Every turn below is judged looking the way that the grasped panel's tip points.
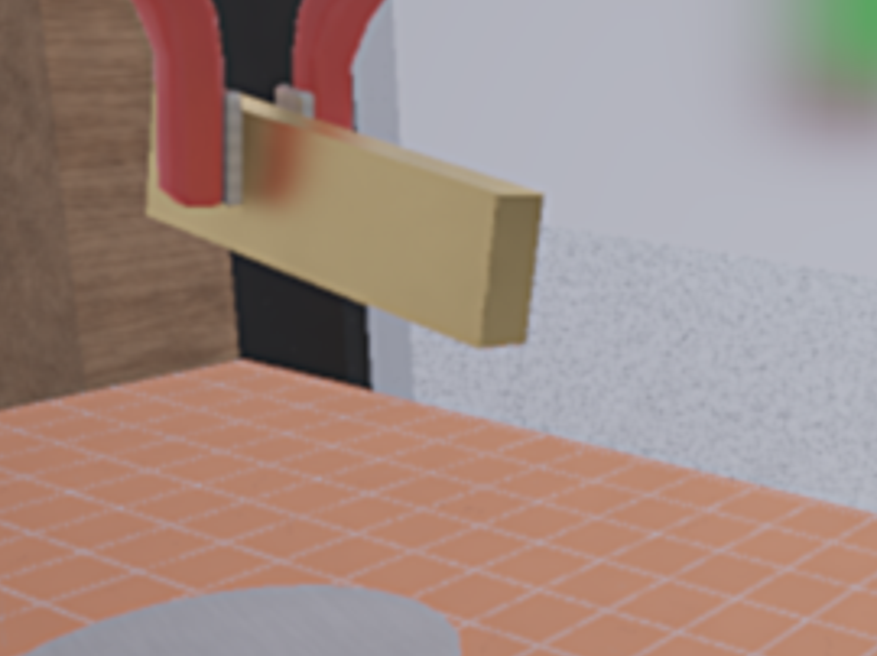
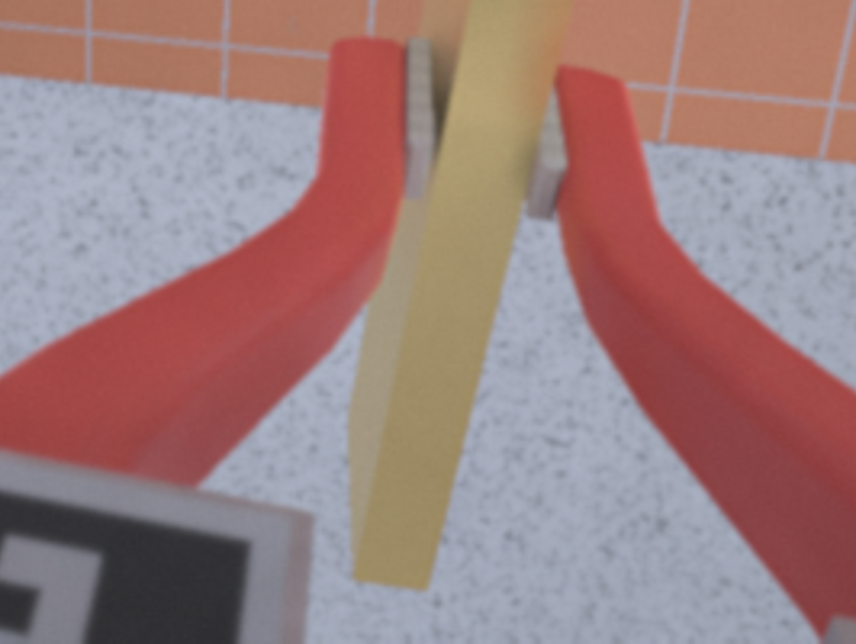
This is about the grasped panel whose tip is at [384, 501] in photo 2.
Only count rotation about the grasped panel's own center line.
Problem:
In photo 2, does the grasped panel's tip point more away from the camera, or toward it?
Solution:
Away
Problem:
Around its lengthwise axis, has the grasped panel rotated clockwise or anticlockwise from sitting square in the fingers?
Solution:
Anticlockwise
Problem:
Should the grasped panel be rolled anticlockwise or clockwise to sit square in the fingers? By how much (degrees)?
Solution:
4° clockwise
